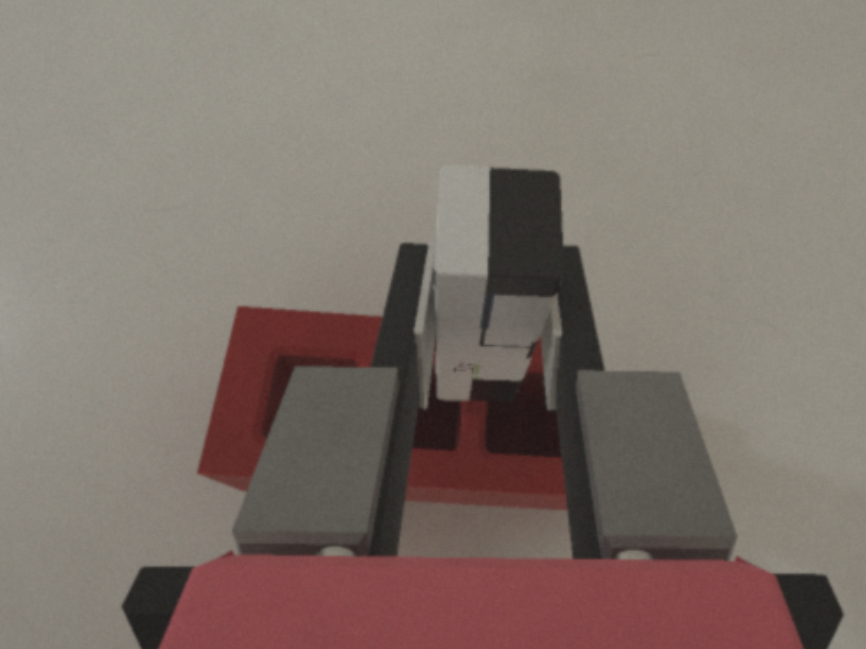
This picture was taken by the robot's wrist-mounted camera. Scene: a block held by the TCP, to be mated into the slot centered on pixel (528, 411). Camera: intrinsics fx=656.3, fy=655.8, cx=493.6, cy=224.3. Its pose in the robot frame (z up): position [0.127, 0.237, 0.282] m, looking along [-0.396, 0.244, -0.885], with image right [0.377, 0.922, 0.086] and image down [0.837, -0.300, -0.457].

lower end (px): [477, 362]
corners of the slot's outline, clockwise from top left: [489, 367], [569, 372], [569, 457], [484, 451]
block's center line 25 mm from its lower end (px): [481, 334]
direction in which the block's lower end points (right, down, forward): [-0.07, 0.48, 0.87]
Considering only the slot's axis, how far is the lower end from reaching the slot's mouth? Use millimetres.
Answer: Unclear from nearly end-on: probably 0 to 11 mm. A look from the side would settle it.
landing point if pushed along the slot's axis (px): [475, 366]
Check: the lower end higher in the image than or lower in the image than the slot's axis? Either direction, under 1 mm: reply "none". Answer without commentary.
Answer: higher
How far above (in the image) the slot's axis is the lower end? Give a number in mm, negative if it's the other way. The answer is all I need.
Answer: 13.1
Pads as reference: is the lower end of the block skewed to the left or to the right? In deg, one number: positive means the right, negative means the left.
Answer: -3
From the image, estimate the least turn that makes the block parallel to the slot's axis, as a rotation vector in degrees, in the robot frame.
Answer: [0, 2, 0]
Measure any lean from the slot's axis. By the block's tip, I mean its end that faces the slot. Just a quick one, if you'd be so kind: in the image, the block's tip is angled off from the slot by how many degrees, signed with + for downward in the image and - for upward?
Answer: +2°
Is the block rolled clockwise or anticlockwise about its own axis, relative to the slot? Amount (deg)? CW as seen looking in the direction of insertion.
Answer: 2 degrees anticlockwise
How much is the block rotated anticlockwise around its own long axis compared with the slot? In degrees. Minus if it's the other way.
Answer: 2
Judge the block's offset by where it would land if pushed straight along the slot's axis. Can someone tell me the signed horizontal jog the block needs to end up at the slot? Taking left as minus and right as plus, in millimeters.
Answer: +15.9 mm
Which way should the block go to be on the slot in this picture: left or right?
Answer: right
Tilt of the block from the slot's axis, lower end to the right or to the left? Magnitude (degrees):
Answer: 1 degree right
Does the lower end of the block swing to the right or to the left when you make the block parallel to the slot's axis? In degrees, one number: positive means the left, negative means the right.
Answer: 1
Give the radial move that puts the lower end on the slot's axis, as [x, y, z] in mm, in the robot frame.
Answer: [18.1, 9.8, 0.0]
